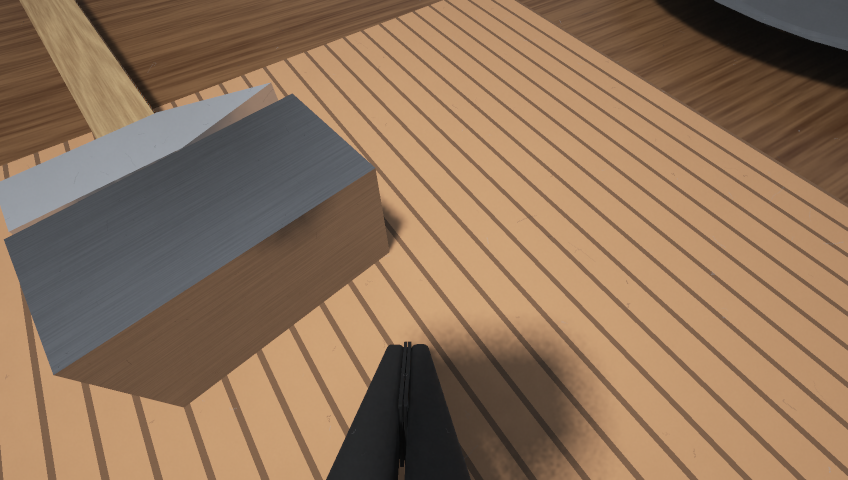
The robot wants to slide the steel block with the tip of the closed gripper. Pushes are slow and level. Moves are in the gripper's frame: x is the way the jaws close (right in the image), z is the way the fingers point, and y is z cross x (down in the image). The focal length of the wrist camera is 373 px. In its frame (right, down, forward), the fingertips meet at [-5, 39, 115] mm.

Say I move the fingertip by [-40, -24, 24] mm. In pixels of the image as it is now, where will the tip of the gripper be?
[296, 268]

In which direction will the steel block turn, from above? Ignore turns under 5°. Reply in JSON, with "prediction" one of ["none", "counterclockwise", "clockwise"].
{"prediction": "counterclockwise"}
